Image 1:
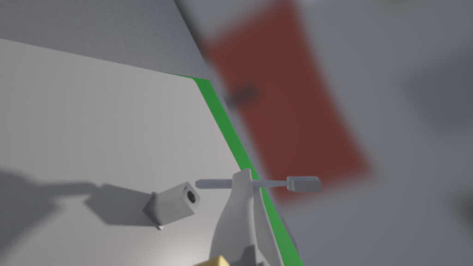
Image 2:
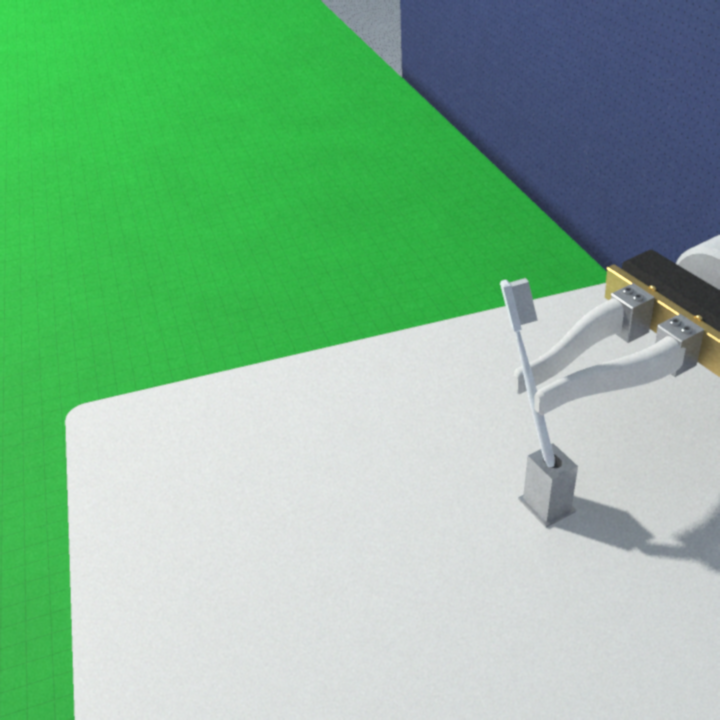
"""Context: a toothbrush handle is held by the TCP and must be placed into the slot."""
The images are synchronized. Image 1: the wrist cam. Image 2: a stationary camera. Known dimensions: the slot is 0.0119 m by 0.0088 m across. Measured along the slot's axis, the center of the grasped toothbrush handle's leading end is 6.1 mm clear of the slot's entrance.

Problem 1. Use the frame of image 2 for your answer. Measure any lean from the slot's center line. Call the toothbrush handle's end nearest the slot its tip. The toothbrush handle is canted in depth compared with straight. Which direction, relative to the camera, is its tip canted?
Toward the camera

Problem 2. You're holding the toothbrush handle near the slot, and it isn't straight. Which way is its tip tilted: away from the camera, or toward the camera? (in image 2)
toward

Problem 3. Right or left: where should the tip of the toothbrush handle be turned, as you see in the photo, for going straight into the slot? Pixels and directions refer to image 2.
left

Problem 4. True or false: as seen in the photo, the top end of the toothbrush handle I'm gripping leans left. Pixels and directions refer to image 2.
True

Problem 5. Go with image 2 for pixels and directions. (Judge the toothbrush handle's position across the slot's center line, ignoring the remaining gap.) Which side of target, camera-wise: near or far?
Near.

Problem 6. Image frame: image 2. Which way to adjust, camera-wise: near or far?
Far.

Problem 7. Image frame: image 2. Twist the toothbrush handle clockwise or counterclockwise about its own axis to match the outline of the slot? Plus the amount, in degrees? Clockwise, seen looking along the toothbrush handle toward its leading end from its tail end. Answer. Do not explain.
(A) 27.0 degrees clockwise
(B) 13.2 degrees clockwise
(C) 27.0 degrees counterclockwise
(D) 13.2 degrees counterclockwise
C

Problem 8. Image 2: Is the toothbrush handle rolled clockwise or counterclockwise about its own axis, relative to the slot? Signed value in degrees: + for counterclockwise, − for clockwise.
-27.0

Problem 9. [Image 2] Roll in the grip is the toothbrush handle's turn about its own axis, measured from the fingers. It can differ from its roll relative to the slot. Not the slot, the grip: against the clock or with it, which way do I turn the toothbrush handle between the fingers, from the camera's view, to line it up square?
against

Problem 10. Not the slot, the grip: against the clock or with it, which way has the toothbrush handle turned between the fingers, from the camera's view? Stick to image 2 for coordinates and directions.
with
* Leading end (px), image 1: [195, 184]
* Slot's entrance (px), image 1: [191, 196]
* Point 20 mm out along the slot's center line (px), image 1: [211, 189]
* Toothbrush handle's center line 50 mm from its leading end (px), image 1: [252, 183]
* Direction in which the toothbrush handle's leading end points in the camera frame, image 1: [-1.00, 0.02, 0.05]
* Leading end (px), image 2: [550, 464]
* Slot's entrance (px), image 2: [552, 460]
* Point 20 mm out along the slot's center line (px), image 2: [556, 435]
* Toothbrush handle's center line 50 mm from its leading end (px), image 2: [529, 381]
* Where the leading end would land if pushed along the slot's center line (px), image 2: [549, 472]
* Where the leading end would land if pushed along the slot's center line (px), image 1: [189, 186]
